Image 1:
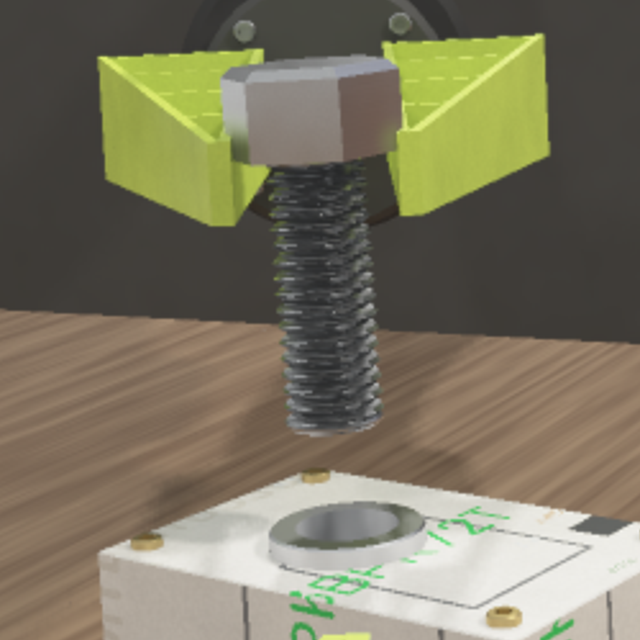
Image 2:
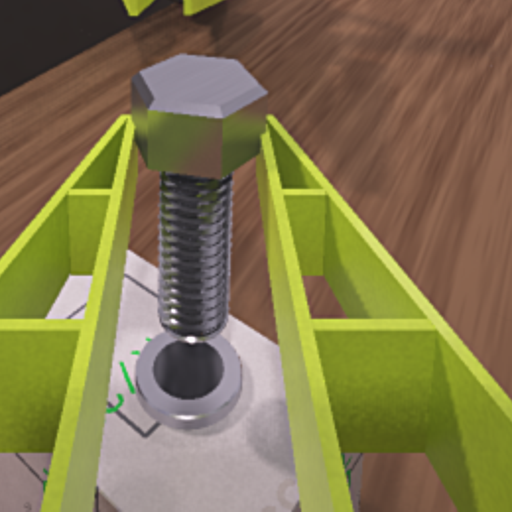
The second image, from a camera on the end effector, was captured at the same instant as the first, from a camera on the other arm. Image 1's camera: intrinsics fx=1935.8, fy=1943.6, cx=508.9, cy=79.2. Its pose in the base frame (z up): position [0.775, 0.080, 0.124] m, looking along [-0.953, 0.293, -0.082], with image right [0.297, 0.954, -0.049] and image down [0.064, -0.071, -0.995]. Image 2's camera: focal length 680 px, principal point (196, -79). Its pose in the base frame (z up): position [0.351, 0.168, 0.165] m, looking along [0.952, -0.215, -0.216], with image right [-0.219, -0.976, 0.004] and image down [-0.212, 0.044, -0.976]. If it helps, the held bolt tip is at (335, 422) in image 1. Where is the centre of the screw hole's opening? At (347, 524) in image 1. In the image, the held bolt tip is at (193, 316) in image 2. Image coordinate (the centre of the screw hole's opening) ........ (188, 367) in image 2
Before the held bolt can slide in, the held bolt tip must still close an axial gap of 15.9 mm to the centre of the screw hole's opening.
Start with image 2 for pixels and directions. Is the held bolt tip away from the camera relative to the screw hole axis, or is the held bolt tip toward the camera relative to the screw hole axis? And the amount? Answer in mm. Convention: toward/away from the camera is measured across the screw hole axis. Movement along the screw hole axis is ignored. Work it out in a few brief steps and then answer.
Image 2: tip at (193, 316), screw hole at (188, 367)
Image 1: tip at (335, 422), screw hole at (347, 524)
Let g be the gap along the axis, d the offset away from image 2's camera, and s the offset to the right in image 2
s ≈ 1.0 mm
In image 2 it looks 9.5 mm out along the axis: 0.7 g + 0.72 d = 9.5
In image 1 it looks 15.9 mm out along the axis: 0.95 g - 0.3 d = 15.9
Solving: g = 16.0 mm, d = -2.4 mm
=> toward, 2.4 mm

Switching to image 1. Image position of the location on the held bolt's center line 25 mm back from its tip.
(323, 267)

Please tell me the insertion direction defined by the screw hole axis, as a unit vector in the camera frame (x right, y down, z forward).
[0.05, 1.00, 0.08]

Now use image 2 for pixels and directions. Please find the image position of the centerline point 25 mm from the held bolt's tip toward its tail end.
(195, 217)

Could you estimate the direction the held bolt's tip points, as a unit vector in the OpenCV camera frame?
[-0.02, 0.98, 0.21]

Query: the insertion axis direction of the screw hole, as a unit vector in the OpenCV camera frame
[0.00, 0.98, 0.22]

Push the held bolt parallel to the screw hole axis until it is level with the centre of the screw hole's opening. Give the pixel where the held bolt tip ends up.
(193, 375)

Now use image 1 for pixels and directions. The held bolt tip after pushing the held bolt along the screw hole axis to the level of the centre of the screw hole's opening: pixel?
(340, 520)

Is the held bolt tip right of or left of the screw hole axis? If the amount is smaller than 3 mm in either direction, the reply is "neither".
neither

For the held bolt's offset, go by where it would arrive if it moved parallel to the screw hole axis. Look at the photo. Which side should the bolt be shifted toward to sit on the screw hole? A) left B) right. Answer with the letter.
B
